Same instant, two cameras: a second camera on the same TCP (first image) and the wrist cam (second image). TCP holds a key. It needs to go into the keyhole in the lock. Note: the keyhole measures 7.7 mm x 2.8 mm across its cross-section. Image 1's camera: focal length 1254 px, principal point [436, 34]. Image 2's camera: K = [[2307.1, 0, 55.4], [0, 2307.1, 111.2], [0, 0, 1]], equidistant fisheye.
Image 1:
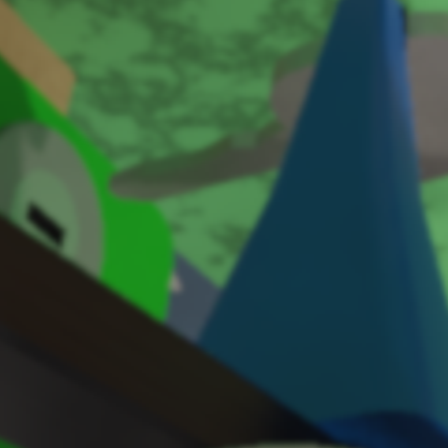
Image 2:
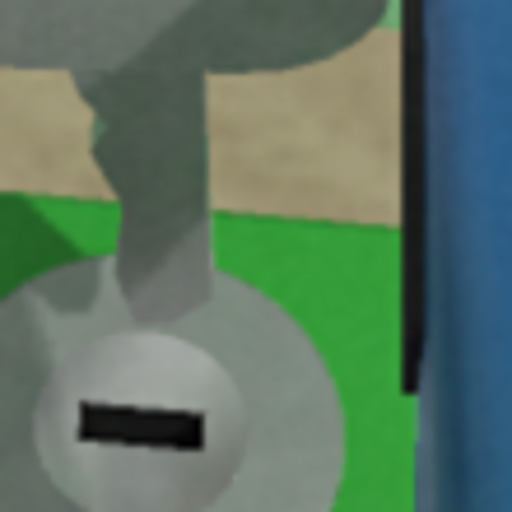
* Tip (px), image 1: [113, 186]
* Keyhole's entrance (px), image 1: [45, 225]
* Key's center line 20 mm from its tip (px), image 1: [259, 146]
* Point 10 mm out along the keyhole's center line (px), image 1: [120, 211]
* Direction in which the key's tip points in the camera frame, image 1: [-0.90, 0.26, 0.34]
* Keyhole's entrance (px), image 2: [141, 427]
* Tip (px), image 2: [152, 307]
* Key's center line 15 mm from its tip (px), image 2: [141, 167]
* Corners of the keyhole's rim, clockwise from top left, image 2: [80, 401], [206, 412], [203, 453], [76, 441]
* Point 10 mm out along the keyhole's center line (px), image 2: [151, 350]
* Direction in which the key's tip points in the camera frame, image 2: [0.08, 0.57, 0.82]
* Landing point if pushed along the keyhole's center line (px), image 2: [144, 374]
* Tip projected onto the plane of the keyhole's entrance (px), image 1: [51, 198]
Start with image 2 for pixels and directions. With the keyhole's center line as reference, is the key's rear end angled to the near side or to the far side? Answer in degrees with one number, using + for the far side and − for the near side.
0
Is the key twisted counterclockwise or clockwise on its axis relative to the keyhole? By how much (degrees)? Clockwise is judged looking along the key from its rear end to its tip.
1° counterclockwise
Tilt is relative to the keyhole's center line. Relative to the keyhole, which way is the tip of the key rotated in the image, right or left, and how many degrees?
Right, 6 degrees
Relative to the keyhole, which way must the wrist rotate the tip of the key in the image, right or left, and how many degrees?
Left, 6 degrees
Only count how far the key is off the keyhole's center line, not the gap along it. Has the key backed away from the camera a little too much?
Yes
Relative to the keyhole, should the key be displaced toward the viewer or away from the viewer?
Toward the viewer
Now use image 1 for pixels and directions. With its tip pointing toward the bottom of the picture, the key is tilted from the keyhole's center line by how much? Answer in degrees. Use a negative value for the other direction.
4
